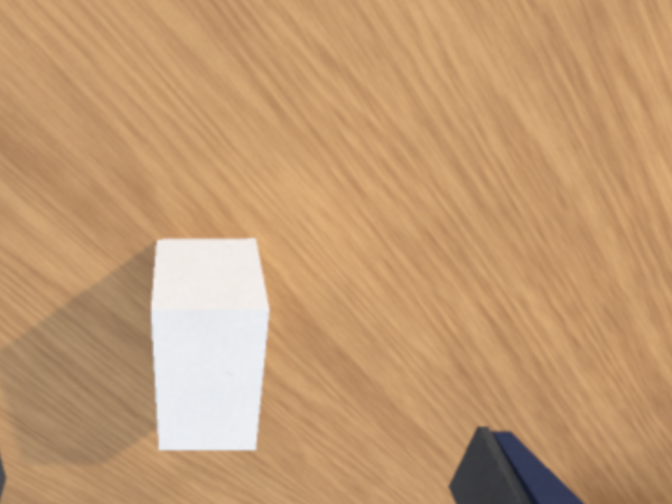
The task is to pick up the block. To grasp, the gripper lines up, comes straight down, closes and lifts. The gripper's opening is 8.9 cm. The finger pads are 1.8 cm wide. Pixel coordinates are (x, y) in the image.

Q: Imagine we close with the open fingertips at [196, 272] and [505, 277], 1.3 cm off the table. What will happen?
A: A finger hits the block on the way in.
